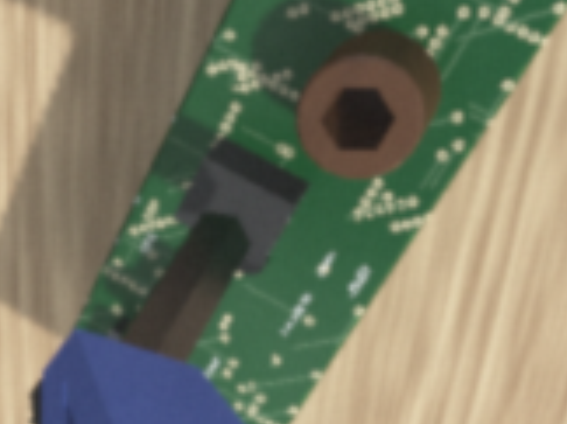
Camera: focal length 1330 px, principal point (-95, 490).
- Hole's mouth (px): (357, 119)
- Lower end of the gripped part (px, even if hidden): (219, 238)
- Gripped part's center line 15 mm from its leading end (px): (177, 309)
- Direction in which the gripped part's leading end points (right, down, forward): [0.43, -0.58, 0.69]
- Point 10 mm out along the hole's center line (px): (332, 154)
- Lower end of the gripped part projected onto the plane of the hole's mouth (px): (232, 222)
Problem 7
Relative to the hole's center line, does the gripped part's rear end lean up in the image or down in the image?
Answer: Down
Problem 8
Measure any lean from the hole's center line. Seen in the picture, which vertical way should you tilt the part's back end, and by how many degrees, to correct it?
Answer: Up, 4°
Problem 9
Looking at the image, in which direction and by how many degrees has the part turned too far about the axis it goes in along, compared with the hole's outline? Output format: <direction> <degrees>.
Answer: clockwise 9
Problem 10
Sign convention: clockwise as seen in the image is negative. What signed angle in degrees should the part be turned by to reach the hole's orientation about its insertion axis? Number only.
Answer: 9
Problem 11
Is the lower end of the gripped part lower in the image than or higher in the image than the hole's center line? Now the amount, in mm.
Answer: 13 mm lower
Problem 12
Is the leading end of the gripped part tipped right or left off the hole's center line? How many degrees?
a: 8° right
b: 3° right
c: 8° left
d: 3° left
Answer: d
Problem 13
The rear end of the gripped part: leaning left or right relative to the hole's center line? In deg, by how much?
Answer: 3° right
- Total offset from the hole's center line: 17 mm
